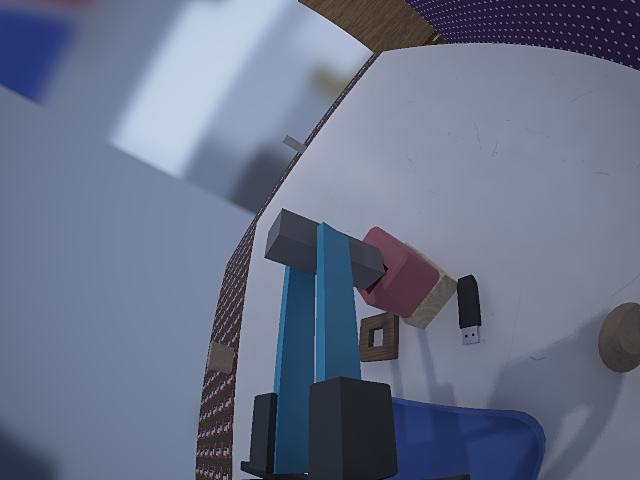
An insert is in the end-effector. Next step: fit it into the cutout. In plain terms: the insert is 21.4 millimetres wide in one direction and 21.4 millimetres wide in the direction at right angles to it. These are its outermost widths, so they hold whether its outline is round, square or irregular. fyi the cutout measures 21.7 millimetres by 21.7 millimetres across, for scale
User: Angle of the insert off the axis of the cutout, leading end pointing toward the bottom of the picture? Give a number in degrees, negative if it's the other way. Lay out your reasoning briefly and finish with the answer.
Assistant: Leading end at (372, 269)
50 mm back along its center line: (306, 245)
If it were straight, that would be at (311, 239)
The difference has a component of 7.7 px toward the bottom of the picture
At about 1.7 px/mm, that's 7.7 / 1.7 = 4.5 mm
Its rear end leans asin(4.5 / 50) = 5° that way, so its leading end points toward the top of the picture
Answer: -5
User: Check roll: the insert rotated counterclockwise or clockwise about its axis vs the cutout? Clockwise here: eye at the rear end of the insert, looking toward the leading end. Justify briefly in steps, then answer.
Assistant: Across its leading end, its midline runs from (362, 277) to (382, 260)
Matched to the cutout, that would run from (364, 281) to (379, 256)
So it's rolled about 24° clockwise
Answer: Clockwise
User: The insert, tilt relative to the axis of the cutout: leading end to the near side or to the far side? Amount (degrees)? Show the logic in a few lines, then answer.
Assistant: If it were straight, the insert would be seen about 52° from end-on
It's seen about 54° from end-on
Its rear end leans 54 - 52 = 2° to the far side, so its leading end points to the near side
Answer: 2° to the near side
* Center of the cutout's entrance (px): (371, 273)
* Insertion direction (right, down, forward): [0.81, 0.41, 0.42]
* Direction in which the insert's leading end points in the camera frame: [0.86, 0.33, 0.38]
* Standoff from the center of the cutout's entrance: 1.4 mm
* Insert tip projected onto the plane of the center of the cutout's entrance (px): (373, 269)
